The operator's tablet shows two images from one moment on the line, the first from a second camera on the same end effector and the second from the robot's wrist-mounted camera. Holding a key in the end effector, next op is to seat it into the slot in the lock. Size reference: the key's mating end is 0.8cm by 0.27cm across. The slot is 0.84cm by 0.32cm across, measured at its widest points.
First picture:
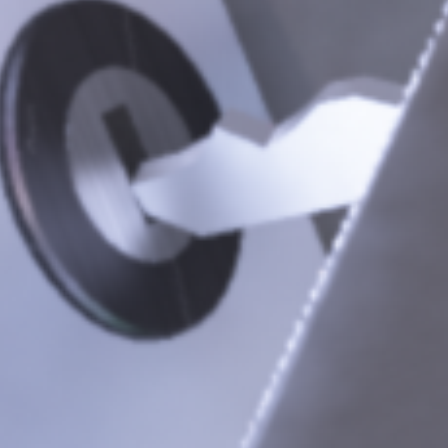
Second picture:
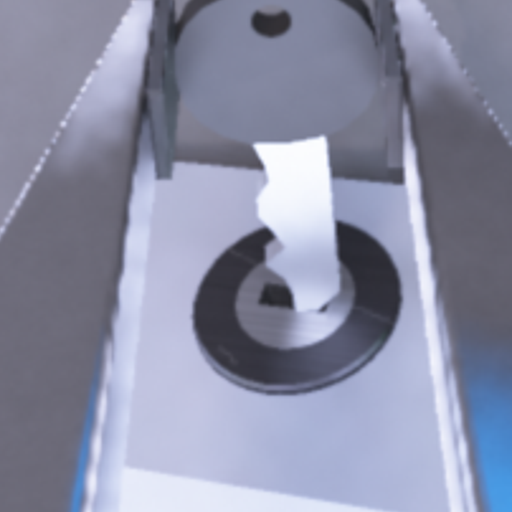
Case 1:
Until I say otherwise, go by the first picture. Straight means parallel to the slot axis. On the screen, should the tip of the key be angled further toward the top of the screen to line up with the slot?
No
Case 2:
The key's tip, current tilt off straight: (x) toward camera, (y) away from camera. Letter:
x
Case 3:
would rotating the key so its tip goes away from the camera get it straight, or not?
yes
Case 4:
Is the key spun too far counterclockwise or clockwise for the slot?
Counterclockwise
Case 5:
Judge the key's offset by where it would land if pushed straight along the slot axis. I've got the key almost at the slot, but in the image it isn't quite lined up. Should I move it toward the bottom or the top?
top
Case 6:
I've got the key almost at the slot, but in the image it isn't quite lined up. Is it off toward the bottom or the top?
bottom
